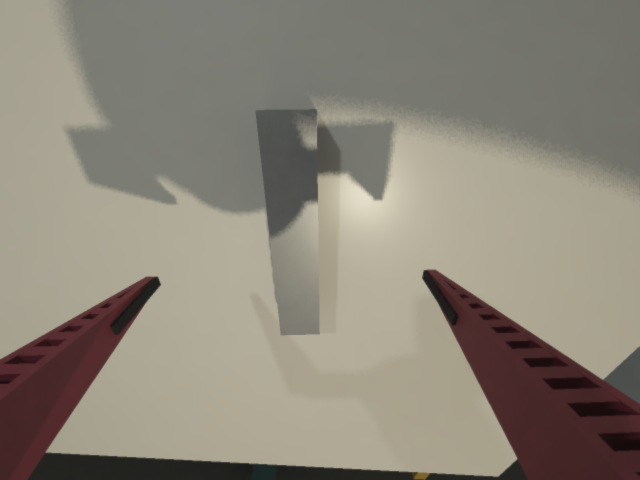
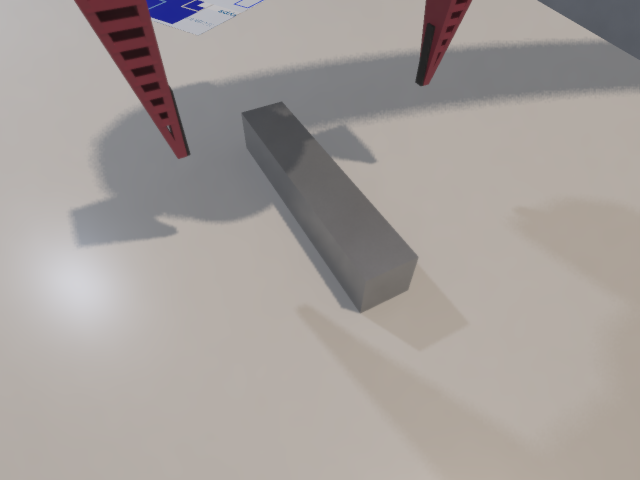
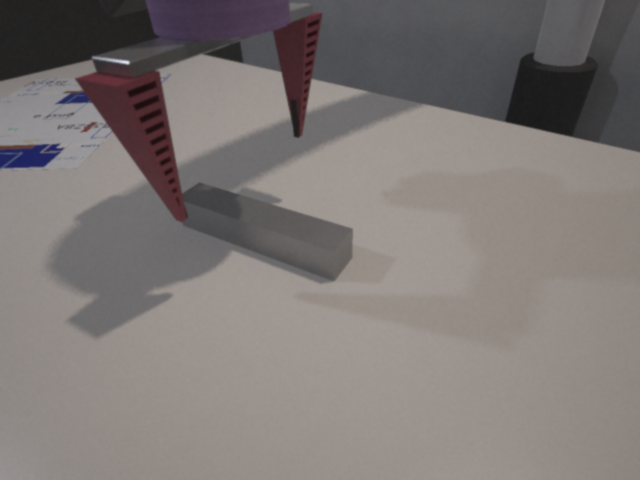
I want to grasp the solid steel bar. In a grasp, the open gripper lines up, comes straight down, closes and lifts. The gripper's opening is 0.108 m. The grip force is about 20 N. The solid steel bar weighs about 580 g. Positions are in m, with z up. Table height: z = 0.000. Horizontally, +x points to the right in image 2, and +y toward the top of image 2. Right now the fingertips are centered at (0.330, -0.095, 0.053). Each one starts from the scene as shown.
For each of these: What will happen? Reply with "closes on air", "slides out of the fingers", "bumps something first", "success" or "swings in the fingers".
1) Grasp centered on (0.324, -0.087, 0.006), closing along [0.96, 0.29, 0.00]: success
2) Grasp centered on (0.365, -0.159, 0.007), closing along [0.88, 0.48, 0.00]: closes on air
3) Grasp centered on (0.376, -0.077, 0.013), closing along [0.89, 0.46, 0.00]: bumps something first
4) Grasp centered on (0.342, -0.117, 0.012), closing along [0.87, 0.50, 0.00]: success
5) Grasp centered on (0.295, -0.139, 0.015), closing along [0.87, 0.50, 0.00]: bumps something first
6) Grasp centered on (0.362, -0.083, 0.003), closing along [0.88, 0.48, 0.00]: success
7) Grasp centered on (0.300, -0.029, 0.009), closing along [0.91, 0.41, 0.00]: closes on air
